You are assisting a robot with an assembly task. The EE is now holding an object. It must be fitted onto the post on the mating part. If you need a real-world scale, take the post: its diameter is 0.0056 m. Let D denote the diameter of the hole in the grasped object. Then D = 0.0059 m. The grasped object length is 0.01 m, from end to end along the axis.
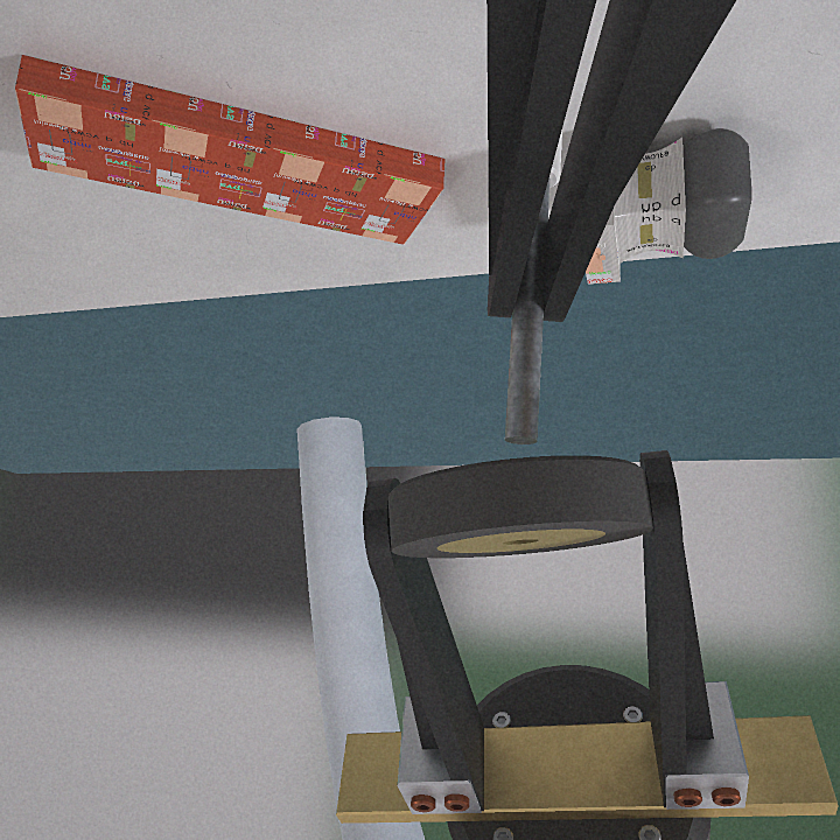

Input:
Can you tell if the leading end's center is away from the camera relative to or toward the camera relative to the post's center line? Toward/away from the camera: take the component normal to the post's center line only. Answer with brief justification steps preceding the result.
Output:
Leading end at (514, 484), post at (520, 440)
Gap along the axis ≈ 8.2 mm
Pushed straight on, it lands at (516, 436)
Its miss has a component of 4.1 px toward the camera
Scale that way ≈ 1.46 px/mm
Offset = 4.1 / 1.46 = 2.8 mm
=> toward
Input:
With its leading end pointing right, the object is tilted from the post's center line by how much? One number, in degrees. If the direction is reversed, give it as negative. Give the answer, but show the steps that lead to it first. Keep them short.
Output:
Leading end at (514, 484)
10 mm back along its center line: (520, 544)
If it were straight, that would be at (510, 544)
The difference has a component of 9.8 px right
At about 6.22 px/mm, that's 9.8 / 6.22 = 1.6 mm
Its rear end leans asin(1.6 / 10) = 9° that way, so its leading end points left
=> -9
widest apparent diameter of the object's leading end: 256 px
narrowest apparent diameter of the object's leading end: 46 px
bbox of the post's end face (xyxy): [504, 436, 537, 444]
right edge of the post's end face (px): (537, 441)
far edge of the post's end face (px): (520, 444)
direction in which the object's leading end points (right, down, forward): [-0.07, -0.96, 0.26]
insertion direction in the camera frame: [0.09, -0.96, 0.25]
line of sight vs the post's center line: 76°
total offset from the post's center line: 2.9 mm
